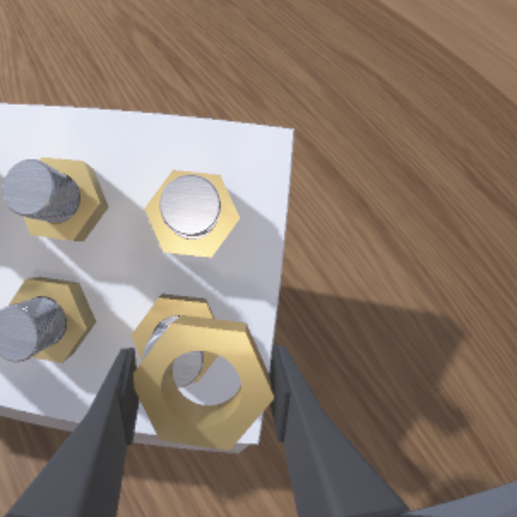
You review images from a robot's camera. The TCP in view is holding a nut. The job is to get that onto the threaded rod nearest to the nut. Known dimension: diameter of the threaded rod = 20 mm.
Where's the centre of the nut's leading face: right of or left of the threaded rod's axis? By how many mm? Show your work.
Leading end at (207, 372), threaded rod at (172, 360)
Gap along the axis ≈ 12.9 mm
Pushed straight on, it lands at (207, 361)
Its miss has a component of 34.4 px right
Scale that way ≈ 3.16 px/mm
Offset = 34.4 / 3.16 = 10.9 mm
Answer: 10.9 mm right

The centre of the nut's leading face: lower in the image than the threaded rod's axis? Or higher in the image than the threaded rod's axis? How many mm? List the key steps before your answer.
Leading end at (207, 372), threaded rod at (172, 360)
Gap along the axis ≈ 12.9 mm
Pushed straight on, it lands at (207, 361)
Its miss has a component of 0.8 px down in the image
Scale that way ≈ 3.01 px/mm
Offset = 0.8 / 3.01 = 0.3 mm
Answer: 0.3 mm lower
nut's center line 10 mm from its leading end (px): (204, 381)
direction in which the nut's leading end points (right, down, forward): [0.10, 0.10, 0.99]
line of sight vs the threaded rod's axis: 15°
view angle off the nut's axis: 16°
